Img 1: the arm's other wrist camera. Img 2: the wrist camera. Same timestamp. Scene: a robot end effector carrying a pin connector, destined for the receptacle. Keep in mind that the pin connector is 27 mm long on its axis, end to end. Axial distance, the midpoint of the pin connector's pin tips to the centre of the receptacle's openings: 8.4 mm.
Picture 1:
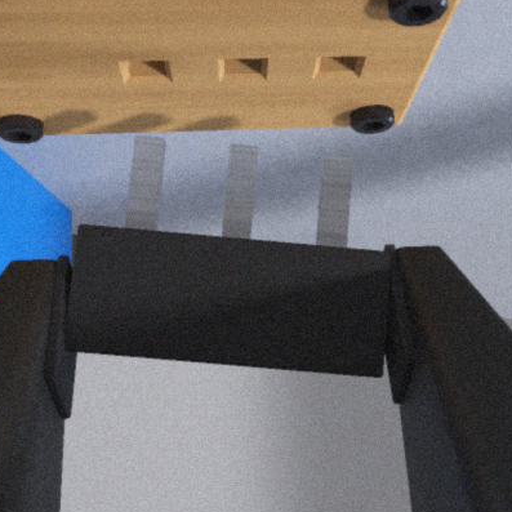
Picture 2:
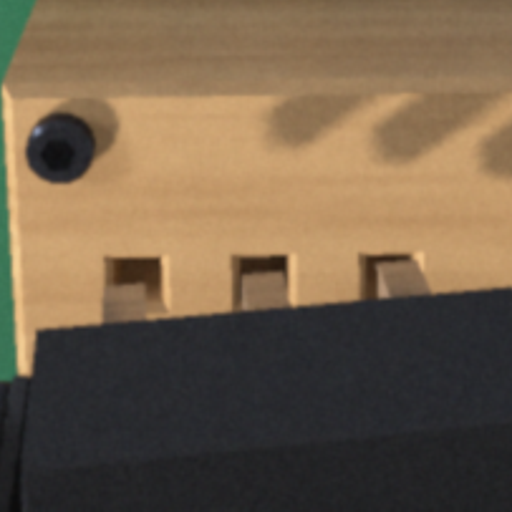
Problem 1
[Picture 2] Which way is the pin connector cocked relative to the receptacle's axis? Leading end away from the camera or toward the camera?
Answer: Away

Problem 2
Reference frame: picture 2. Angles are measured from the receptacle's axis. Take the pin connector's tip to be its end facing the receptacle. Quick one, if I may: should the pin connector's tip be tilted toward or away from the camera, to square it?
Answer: Toward

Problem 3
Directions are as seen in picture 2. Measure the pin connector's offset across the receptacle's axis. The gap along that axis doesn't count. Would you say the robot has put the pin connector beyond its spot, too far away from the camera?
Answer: No

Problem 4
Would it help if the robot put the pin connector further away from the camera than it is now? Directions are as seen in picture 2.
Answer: Yes

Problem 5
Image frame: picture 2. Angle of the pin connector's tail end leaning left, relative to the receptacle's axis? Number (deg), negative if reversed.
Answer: -7

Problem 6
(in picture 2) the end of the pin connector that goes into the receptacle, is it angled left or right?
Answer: left
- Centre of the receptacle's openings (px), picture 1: [243, 70]
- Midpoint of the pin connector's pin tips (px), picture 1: [244, 148]
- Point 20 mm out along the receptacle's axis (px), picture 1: [249, 224]
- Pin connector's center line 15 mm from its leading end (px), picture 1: [233, 264]
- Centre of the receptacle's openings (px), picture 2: [264, 283]
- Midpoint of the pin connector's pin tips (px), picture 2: [262, 293]
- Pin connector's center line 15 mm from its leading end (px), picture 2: [285, 408]
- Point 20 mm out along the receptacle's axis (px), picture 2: [261, 456]
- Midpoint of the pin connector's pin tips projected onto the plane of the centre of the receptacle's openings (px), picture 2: [263, 232]
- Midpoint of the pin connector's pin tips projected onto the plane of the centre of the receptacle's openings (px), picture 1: [242, 88]

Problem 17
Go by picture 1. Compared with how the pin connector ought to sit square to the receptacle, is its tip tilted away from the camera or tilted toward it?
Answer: Toward it

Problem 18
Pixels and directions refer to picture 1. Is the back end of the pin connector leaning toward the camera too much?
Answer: No
